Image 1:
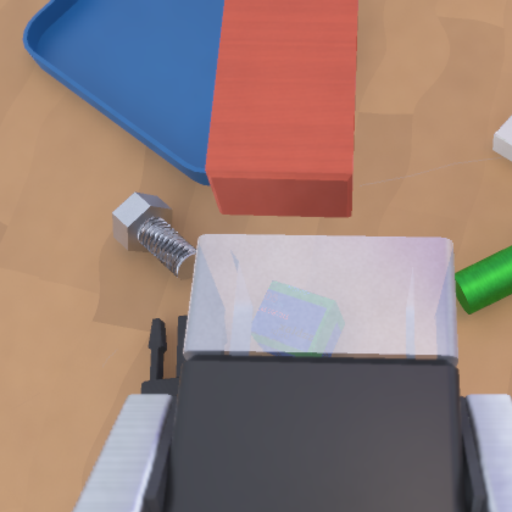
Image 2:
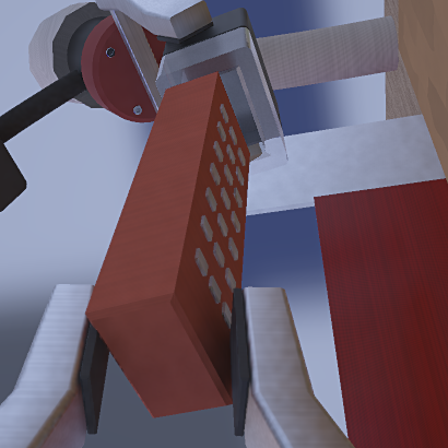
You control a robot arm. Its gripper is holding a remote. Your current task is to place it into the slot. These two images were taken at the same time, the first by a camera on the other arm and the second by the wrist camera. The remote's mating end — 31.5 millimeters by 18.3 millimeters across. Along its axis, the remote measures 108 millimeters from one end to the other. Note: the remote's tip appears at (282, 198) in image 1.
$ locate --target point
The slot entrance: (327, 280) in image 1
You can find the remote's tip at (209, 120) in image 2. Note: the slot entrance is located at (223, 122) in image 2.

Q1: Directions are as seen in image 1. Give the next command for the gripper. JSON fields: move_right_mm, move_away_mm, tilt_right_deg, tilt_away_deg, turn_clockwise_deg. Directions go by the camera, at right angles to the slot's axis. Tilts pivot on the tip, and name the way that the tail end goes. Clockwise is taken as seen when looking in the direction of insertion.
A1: {"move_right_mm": 11.1, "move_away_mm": 0.3, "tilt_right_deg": 0, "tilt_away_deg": 4, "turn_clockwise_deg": 1}
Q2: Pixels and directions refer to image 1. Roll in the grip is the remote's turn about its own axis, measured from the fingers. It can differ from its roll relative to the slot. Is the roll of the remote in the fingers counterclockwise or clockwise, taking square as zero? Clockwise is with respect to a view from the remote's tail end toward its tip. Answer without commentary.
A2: counterclockwise
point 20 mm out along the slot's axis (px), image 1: (331, 202)
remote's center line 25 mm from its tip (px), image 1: (288, 106)
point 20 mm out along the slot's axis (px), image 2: (223, 147)
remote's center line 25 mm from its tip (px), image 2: (202, 156)
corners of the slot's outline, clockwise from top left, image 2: (179, 90), (236, 70), (265, 153), (212, 170)
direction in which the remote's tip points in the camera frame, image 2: [0.10, -0.57, 0.81]
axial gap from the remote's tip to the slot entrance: 19.9 mm
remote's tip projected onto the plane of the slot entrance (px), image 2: (210, 98)
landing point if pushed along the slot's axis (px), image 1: (276, 276)
